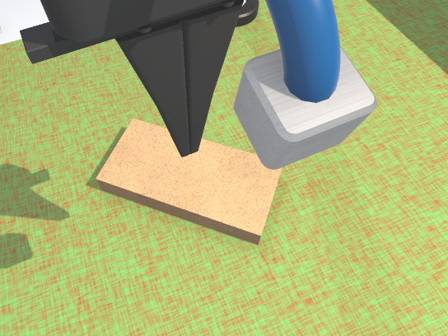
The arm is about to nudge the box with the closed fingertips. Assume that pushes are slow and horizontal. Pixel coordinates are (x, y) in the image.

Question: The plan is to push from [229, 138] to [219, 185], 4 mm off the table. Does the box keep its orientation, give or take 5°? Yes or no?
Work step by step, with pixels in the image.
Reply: In the image, it goes mostly down.
The center of mass is at [190, 176]. Projected to the push's height, it's at [191, 180].
The push's line passes right of the center of mass.
Pushing down, right of the center of mass, turns it clockwise.
Answer: No
